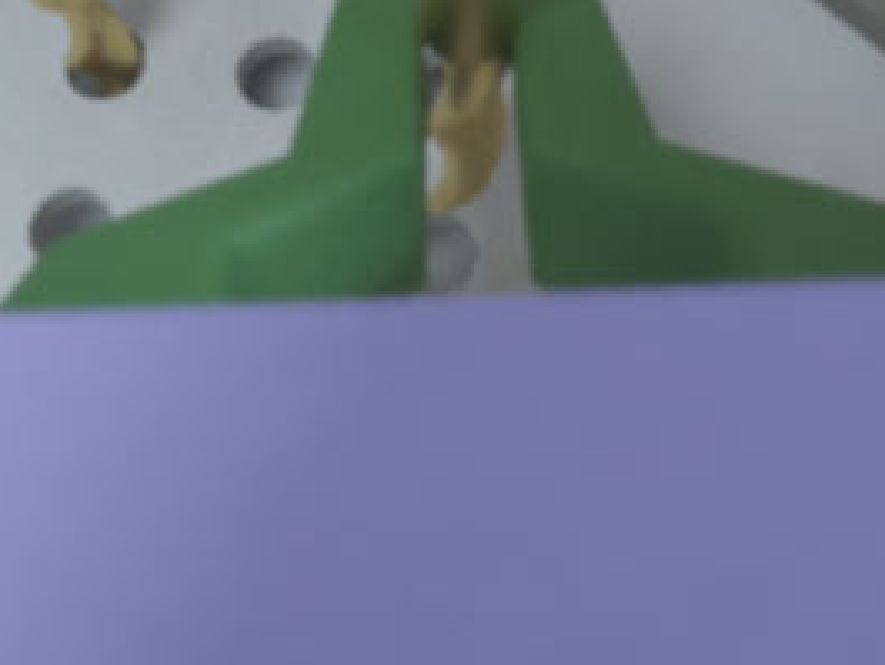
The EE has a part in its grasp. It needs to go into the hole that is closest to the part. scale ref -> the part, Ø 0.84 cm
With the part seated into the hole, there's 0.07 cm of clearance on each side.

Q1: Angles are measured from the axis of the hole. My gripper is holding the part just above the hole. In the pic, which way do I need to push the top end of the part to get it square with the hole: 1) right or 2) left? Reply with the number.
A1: 2
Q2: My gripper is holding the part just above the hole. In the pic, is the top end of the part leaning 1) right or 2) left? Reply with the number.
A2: 1
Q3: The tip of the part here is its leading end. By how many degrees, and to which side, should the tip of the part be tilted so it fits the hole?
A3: 2° to the right
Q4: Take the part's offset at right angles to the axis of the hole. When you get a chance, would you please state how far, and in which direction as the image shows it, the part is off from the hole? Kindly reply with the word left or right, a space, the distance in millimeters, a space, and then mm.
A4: right 3.2 mm
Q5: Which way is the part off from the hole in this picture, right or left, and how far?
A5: Right, 3.2 mm
